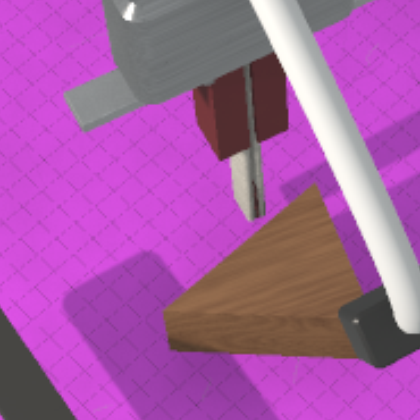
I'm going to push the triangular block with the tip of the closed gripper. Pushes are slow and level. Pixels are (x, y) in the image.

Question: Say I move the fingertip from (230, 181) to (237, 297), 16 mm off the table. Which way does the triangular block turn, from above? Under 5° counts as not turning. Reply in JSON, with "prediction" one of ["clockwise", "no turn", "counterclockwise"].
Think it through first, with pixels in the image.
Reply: In the image, it goes mostly down.
The center of mass is at (285, 290). Projected to the push's height, it's at (286, 294).
The push's line passes left of the center of mass.
Pushing down, left of the center of mass, turns it counterclockwise.
Answer: {"prediction": "counterclockwise"}
